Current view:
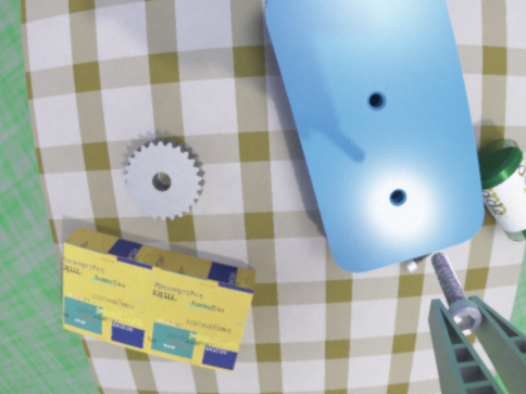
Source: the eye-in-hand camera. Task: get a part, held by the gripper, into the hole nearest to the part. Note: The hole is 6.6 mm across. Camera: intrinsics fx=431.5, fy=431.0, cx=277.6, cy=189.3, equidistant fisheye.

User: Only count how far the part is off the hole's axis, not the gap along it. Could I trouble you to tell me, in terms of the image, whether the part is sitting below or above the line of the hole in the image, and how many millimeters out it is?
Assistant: Below, 3 mm
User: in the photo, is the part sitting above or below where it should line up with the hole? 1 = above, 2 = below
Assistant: 2
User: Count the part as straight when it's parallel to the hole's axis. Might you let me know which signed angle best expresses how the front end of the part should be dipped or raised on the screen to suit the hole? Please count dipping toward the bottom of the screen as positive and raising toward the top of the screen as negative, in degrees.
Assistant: -2°
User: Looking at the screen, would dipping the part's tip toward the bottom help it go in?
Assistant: No
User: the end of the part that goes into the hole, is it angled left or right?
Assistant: right
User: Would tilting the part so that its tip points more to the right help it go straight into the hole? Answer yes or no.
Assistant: no
